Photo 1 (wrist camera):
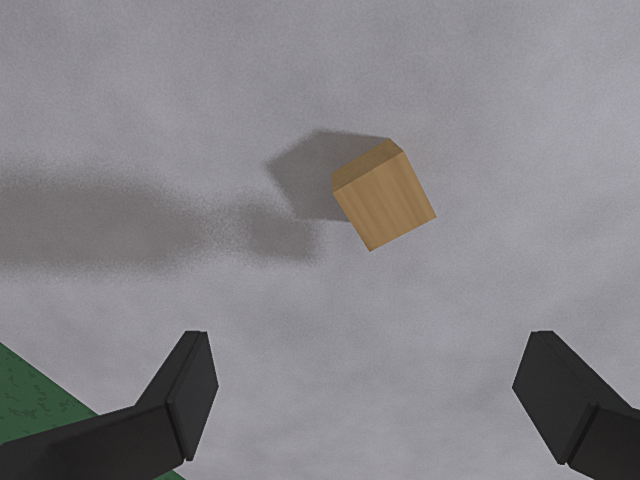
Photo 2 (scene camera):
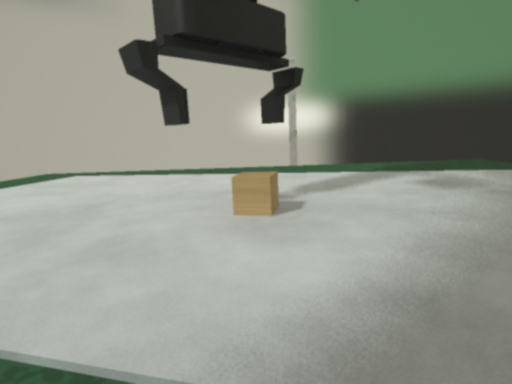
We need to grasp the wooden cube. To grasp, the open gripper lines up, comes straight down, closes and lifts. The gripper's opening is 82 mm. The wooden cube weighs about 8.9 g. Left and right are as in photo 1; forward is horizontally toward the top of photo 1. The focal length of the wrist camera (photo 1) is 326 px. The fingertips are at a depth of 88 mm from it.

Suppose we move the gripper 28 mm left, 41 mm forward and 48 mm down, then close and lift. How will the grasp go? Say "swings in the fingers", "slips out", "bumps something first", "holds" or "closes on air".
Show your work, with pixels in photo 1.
Open fingertips: (160, 166) and (396, 163)
Their height above the table: 10 mm
Way in: a finger hits the wooden cube at (407, 158).
Answer: bumps something first
